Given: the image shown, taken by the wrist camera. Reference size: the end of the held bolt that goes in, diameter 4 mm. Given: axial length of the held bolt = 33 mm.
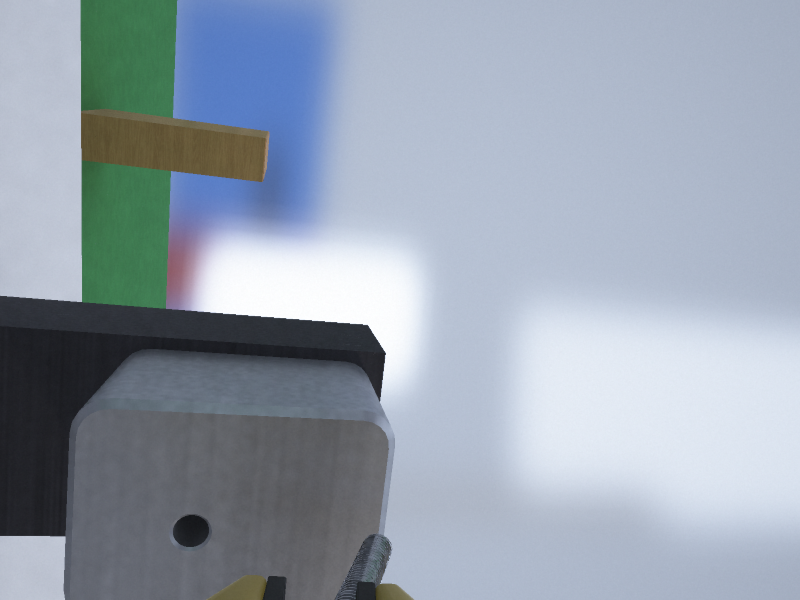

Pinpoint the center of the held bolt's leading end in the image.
[377, 548]
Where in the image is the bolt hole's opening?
[190, 532]
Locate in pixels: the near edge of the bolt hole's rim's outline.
[190, 516]
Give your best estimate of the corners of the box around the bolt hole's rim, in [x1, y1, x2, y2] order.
[172, 516, 208, 548]
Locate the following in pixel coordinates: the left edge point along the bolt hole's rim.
[172, 533]
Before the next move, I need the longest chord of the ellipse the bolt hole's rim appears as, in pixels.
37 px
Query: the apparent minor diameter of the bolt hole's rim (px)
32 px
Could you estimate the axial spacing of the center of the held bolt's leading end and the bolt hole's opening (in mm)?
10 mm
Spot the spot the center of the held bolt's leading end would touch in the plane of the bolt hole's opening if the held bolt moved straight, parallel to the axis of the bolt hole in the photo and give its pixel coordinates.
[366, 507]
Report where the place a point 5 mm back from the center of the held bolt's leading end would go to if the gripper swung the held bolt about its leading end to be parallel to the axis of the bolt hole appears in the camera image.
[383, 571]
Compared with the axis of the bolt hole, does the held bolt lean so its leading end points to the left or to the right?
right
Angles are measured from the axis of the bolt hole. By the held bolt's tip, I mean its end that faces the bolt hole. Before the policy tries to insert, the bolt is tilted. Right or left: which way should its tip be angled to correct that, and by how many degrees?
Left, 19 degrees
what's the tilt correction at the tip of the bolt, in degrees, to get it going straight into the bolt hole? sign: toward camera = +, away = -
+10°
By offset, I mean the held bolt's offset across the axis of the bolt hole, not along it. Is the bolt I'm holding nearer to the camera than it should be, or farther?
It's nearer than it should be.
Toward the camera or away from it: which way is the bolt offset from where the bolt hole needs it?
Toward
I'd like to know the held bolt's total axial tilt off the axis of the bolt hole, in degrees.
21°
